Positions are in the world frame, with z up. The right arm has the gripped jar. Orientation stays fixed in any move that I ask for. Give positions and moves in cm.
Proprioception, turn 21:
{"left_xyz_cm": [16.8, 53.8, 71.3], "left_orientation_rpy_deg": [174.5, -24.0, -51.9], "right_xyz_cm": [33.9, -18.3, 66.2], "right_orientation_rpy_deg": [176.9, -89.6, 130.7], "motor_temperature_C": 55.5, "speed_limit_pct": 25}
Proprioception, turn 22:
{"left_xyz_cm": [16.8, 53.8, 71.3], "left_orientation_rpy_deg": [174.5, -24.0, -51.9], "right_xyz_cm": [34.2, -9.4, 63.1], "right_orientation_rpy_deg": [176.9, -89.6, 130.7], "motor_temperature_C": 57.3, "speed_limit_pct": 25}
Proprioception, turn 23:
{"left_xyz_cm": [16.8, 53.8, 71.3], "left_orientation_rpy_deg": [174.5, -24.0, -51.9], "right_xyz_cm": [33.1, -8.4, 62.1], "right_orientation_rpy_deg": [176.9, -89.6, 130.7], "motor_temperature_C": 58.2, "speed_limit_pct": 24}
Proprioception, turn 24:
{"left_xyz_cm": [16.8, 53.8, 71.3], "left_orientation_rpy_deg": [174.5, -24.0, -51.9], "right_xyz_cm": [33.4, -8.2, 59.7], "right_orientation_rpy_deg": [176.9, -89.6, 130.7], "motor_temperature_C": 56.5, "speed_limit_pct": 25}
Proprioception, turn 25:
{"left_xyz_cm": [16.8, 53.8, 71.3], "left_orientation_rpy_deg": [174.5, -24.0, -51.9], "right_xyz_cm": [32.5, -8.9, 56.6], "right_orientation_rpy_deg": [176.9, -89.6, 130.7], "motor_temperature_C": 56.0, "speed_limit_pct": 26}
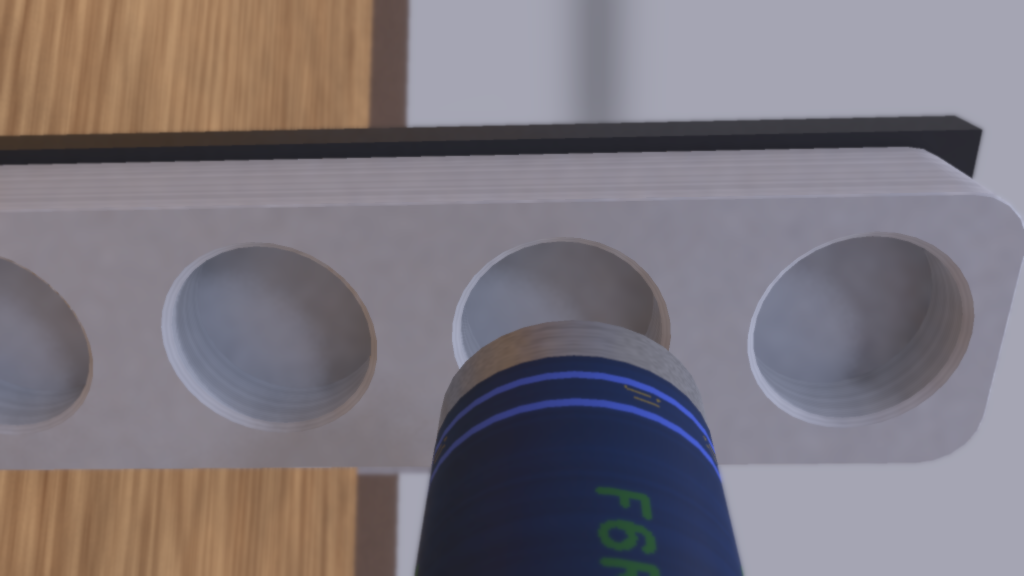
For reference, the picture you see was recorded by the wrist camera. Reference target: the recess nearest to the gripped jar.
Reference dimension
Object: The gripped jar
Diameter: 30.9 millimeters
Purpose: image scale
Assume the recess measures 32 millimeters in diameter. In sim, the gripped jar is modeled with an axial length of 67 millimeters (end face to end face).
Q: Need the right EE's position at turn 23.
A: [33.1, -8.4, 62.1]
